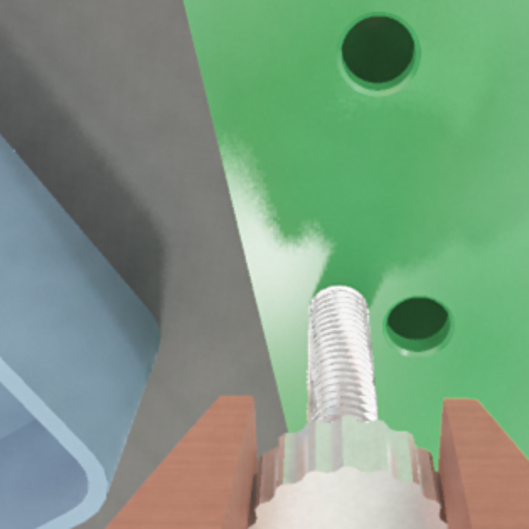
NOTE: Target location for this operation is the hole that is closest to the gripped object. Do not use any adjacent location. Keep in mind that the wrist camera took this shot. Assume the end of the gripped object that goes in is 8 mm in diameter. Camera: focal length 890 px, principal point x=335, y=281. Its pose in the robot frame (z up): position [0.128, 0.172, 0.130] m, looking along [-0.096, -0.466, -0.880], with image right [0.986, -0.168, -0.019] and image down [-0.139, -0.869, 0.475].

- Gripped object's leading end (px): x=338, y=309
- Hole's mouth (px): x=418, y=327
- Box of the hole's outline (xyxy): [386, 299, 450, 354]
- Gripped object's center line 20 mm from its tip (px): x=342, y=405
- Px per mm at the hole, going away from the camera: 6.3
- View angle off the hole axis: 31.6°
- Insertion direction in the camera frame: [0.02, -0.48, 0.88]
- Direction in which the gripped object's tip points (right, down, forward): [-0.02, -0.52, 0.86]
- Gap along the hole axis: 0.4 mm
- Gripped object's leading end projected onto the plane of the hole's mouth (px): x=338, y=308
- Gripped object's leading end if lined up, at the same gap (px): x=418, y=328
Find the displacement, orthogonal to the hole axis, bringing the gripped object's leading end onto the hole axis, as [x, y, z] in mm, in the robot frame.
[10.2, -4.6, 0.0]
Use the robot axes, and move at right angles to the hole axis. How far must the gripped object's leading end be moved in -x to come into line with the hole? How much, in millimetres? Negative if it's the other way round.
-10.2
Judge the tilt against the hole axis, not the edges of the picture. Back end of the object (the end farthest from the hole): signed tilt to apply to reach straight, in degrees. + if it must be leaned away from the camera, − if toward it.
-2.8°
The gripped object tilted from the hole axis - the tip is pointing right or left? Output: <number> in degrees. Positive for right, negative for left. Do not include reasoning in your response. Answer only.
-2.0
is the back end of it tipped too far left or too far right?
right
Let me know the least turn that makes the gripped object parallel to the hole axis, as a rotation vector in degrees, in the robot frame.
[-3, -2, 0]
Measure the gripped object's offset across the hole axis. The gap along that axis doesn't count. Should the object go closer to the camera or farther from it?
Farther
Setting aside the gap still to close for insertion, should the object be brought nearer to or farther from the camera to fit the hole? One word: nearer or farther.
farther
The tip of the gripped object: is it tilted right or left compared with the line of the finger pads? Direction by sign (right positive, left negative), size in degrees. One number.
-2.2
